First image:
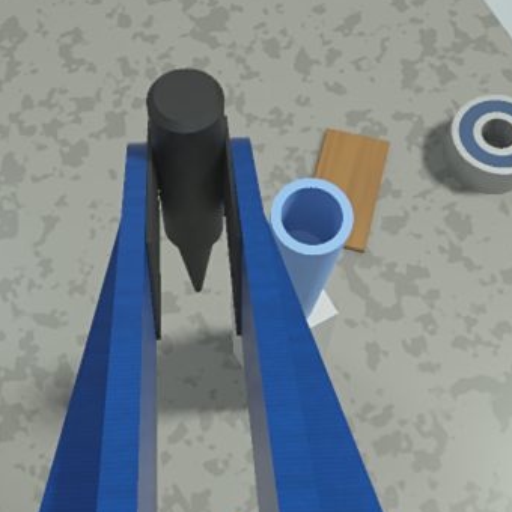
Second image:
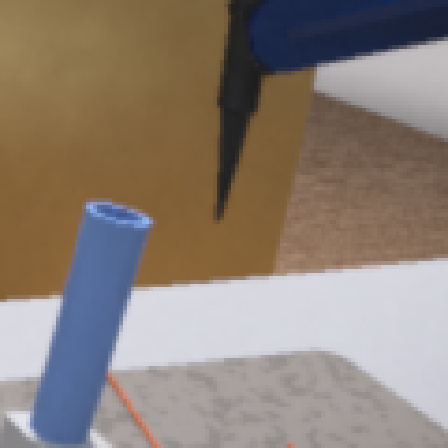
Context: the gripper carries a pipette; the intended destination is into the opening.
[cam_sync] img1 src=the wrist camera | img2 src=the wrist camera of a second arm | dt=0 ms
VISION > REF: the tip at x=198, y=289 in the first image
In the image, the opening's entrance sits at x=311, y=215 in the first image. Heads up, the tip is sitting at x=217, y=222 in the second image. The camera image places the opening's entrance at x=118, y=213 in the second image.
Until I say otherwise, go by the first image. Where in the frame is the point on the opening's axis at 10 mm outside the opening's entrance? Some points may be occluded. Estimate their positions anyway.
x=317, y=197
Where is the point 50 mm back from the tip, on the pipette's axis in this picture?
x=188, y=152
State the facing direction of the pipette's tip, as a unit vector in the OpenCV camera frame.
[0.02, 0.43, 0.90]
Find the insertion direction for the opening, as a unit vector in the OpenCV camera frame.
[0.01, 0.33, 0.95]
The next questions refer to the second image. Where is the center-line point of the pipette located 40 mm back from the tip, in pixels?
x=244, y=57
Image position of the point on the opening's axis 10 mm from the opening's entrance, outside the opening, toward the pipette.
x=128, y=177
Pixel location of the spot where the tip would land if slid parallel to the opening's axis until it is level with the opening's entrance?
x=207, y=257
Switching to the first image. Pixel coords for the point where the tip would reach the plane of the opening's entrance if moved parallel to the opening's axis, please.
x=198, y=301
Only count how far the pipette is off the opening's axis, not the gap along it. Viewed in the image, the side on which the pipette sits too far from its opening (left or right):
Left
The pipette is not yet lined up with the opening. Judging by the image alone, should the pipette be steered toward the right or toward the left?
Toward the right
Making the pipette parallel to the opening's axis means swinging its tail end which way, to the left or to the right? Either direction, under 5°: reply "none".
none
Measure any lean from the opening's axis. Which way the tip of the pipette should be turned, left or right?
It should be turned to the left.
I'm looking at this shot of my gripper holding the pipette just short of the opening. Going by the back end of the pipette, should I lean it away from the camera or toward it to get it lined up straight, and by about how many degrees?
Toward the camera, 6°
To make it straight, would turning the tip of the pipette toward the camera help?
No
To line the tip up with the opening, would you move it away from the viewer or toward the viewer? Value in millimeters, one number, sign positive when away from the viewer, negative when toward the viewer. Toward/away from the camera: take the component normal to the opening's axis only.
23.1
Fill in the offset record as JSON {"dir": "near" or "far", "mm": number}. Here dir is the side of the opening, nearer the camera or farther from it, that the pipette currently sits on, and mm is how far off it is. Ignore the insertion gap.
{"dir": "near", "mm": 23.1}
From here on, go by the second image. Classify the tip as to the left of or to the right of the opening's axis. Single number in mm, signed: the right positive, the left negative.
24.6
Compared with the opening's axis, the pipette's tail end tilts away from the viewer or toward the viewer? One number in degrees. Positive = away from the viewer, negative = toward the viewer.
-2
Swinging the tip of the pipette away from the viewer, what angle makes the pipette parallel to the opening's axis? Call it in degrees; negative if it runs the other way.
-2
